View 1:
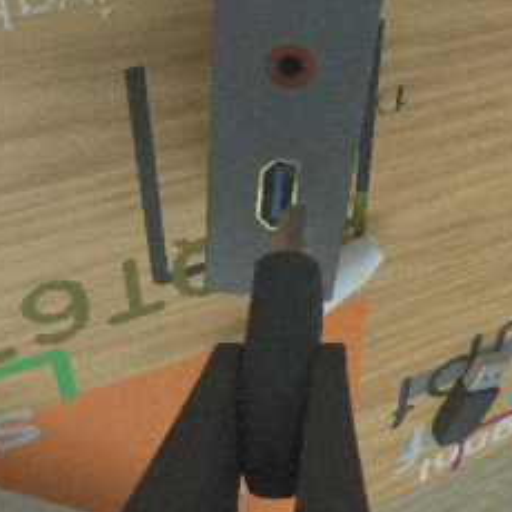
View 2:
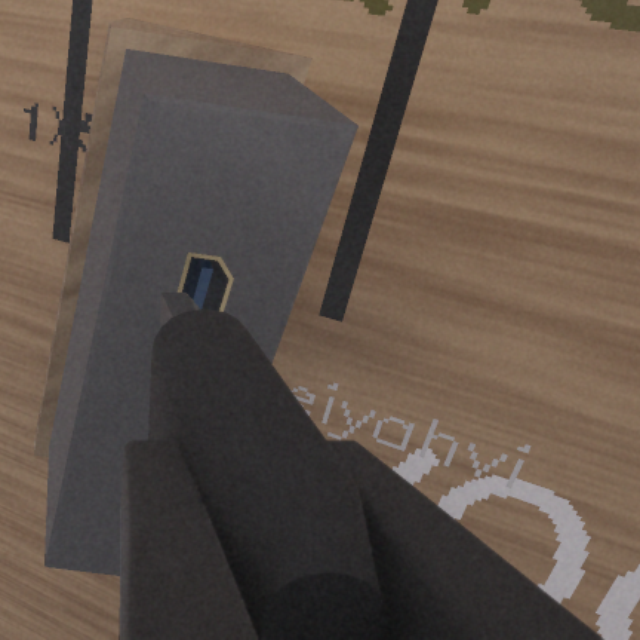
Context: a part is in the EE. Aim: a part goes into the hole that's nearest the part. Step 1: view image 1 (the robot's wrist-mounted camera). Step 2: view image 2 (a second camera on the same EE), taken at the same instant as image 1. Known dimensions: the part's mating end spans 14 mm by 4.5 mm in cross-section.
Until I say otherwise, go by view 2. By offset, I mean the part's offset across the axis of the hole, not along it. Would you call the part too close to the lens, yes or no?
Yes

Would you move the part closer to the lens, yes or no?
No

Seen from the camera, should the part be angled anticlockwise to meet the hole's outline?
No

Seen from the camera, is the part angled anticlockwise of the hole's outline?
Yes

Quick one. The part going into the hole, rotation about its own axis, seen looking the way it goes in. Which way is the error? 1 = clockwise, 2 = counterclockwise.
2

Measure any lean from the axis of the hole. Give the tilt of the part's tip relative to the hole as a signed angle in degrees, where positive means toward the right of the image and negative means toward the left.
-5°

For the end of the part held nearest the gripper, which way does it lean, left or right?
right

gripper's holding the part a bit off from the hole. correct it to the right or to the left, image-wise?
to the right

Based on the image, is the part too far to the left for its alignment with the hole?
Yes

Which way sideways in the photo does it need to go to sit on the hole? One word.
right

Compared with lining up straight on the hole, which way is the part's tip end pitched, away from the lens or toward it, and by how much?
Away from the lens, 10°

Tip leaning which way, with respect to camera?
Away from the camera.

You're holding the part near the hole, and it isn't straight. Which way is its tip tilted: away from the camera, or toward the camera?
away
